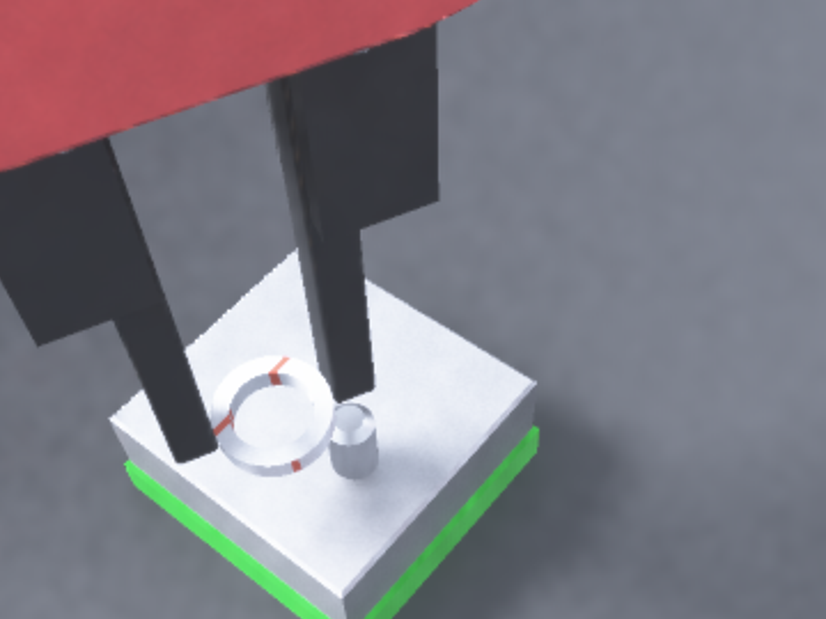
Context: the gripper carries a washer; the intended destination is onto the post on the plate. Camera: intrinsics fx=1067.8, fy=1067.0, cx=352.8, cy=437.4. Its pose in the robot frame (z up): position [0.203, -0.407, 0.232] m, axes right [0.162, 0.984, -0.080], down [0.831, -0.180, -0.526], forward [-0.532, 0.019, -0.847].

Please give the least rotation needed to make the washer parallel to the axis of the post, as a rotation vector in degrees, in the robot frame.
[-2, -6, 0]
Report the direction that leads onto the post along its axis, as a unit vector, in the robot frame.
[0.00, 0.00, -1.00]
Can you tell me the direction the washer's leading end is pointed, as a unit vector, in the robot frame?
[-0.10, 0.03, -0.99]
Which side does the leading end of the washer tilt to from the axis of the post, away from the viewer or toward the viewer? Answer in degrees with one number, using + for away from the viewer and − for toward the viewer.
6
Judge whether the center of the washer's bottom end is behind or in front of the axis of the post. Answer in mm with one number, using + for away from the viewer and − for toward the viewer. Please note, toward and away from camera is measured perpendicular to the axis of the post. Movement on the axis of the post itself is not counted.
-3.6
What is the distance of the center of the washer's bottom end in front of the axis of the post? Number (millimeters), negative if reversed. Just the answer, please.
3.6
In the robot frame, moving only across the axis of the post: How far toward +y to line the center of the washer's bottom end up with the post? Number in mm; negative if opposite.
14.2
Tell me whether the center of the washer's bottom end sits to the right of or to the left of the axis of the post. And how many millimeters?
left, 14.3 mm
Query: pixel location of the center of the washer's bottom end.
(275, 422)
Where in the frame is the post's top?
(348, 418)
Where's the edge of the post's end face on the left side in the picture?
(333, 421)
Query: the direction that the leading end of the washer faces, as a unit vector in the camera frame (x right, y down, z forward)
[0.09, 0.44, 0.89]
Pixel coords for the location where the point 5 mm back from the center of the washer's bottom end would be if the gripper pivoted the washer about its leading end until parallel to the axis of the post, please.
(272, 408)
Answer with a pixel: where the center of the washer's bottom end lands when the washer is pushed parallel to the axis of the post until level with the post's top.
(282, 447)
